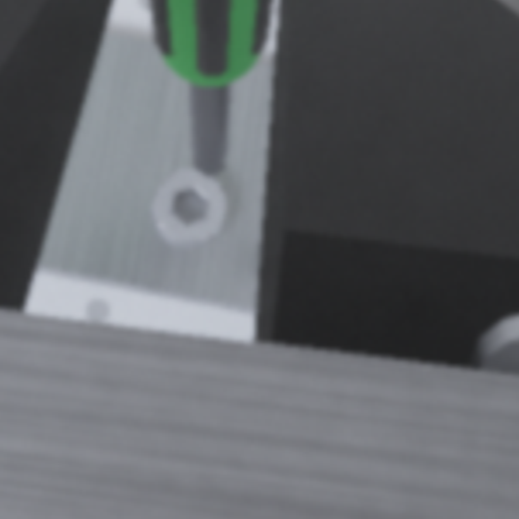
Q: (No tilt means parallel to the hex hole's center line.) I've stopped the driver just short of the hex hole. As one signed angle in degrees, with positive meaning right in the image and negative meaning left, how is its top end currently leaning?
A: -6°
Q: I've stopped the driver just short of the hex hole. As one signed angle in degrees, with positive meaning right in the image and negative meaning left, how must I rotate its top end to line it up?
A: 6°
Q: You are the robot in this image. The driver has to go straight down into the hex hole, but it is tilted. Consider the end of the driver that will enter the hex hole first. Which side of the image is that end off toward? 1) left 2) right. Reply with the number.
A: 2
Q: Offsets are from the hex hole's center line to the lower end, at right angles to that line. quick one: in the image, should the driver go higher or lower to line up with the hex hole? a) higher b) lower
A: b
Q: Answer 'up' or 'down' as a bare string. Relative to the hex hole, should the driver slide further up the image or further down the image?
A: down
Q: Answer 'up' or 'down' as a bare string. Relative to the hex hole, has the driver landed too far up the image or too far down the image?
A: up
